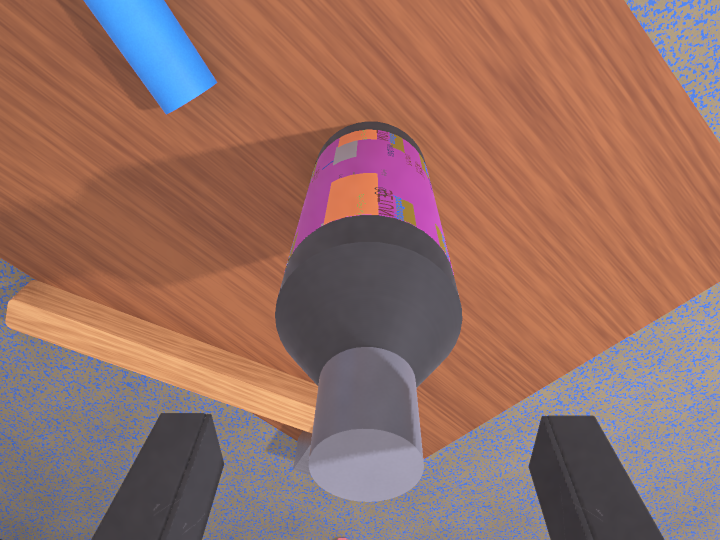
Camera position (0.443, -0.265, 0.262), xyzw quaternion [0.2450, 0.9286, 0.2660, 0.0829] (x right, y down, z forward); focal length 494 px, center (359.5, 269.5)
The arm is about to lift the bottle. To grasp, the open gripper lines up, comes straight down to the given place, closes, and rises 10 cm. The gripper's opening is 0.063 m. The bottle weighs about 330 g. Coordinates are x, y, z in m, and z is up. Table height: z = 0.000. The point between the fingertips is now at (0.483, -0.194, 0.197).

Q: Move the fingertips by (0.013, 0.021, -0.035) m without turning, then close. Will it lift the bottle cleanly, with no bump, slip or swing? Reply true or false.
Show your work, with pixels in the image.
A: Open fingertips: (260, 396) and (481, 397)
Their height above the table: 0.162 m
Way in: clear.
The fingers overlap it by 0.024 m from their tips.
Width at the pads: 0.027 m
Once gripped, the pads press on it head-on.
Weight: about 330 g
Center of mass: (369, 244), 0.002 m horizontally from the middle of where it's gripped
The pads can hold that.
Answer: true

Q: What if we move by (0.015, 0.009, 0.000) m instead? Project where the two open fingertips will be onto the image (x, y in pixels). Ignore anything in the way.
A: (190, 486) and (480, 489)

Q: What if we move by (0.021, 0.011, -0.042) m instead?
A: (222, 367) and (436, 367)

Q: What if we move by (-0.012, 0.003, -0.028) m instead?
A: (294, 337) and (554, 338)

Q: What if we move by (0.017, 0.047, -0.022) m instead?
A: (294, 489) and (512, 492)
